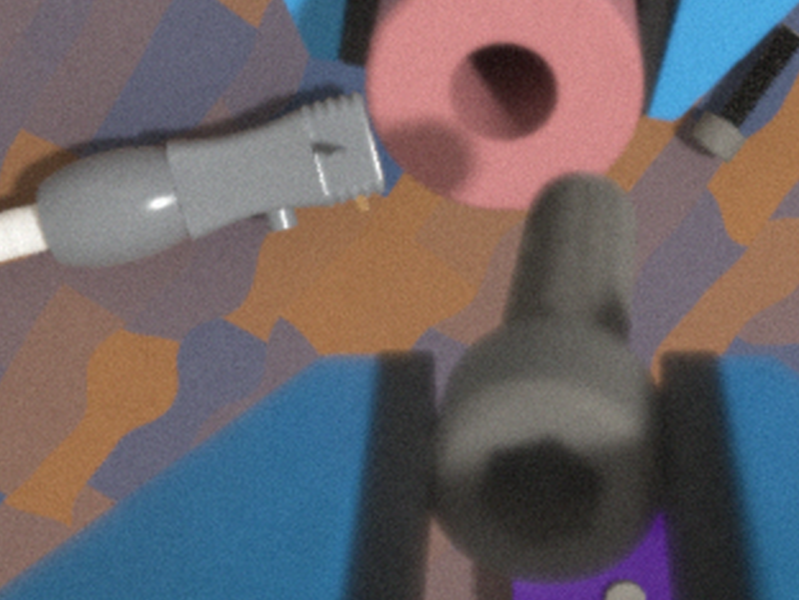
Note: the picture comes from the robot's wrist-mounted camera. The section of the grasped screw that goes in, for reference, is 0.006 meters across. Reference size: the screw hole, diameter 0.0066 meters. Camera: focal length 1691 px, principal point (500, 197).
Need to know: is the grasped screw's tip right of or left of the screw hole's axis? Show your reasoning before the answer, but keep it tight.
Tip at (582, 220), screw hole at (503, 92)
Gap along the axis ≈ 14.1 mm
Pushed straight in, it lands at (577, 105)
Its miss has a component of 74.1 px right
Scale that way ≈ 16.5 px/mm
Offset = 74.1 / 16.5 = 4.5 mm
Answer: right

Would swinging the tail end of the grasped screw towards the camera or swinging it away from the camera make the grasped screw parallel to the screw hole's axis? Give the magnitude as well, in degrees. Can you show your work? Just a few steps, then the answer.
Tip at (582, 220)
20 mm back along its center line: (553, 405)
If it were straight, that would be at (591, 451)
The difference has a component of 42.7 px towards the camera
At about 18.89 px/mm, that's 42.7 / 18.89 = 2.3 mm
Its tail end leans asin(2.3 / 20) = 7° that way, so its tip points away from the camera
Answer: 7° away

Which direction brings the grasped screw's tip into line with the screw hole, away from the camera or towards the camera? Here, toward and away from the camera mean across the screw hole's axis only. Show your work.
Tip at (582, 220), screw hole at (503, 92)
Gap along the axis ≈ 14.1 mm
Pushed straight in, it lands at (577, 105)
Its miss has a component of 12.4 px away from the camera
Scale that way ≈ 14.91 px/mm
Offset = 12.4 / 14.91 = 0.8 mm
Answer: towards

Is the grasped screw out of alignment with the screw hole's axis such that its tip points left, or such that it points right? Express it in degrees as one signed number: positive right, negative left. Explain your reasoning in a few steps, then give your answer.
Tip at (582, 220)
20 mm back along its center line: (553, 405)
If it were straight, that would be at (591, 451)
The difference has a component of 37.9 px left
At about 23.35 px/mm, that's 37.9 / 23.35 = 1.6 mm
Its tail end leans asin(1.6 / 20) = 5° that way, so its tip points right
Answer: 5

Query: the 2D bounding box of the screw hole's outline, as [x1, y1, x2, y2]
[449, 42, 558, 141]

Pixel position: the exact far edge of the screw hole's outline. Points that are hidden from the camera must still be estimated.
(504, 141)

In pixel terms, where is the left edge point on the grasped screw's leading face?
(528, 218)

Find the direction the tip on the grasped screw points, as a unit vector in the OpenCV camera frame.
[0.11, -0.38, 0.92]

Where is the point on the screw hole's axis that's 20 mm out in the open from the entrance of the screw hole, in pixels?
(495, 264)

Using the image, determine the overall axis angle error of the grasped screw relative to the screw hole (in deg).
8
